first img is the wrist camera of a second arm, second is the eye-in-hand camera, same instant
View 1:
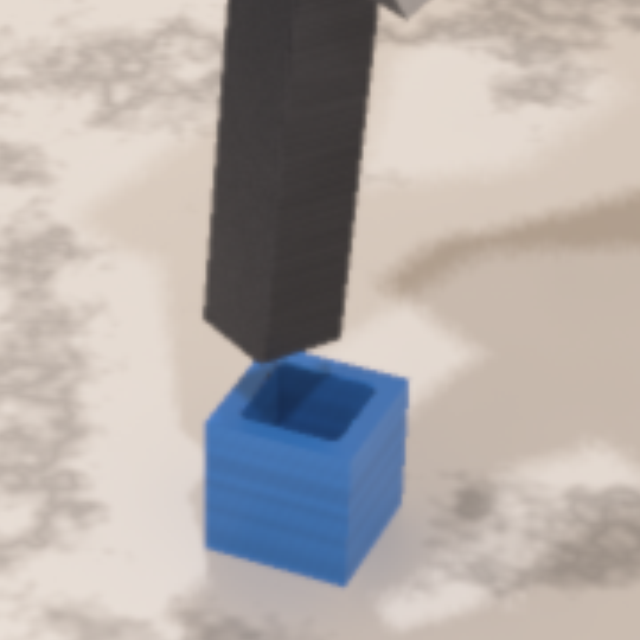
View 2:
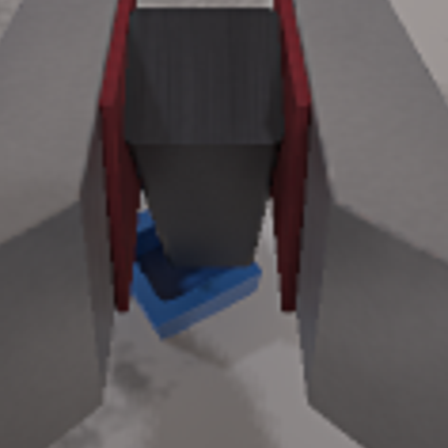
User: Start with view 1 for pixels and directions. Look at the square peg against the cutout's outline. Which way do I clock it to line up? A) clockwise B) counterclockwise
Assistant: B

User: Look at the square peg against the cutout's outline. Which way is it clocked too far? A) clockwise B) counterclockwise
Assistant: A

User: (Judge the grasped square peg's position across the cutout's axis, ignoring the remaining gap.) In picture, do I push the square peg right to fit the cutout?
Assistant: Yes

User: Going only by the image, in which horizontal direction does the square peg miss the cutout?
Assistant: Leftward

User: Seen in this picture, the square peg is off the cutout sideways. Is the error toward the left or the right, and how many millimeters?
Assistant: Toward the left, 4 mm

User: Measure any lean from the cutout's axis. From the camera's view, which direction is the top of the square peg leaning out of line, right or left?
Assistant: Right

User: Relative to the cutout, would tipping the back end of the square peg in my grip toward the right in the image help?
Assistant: No

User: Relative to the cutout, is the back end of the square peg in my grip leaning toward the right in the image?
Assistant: Yes

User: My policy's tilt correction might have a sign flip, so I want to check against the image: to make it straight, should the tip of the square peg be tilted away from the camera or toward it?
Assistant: The tip should be tilted away from the camera.

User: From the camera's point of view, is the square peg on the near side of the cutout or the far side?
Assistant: The far side.

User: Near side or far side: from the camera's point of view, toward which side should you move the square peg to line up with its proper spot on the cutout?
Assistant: Near side
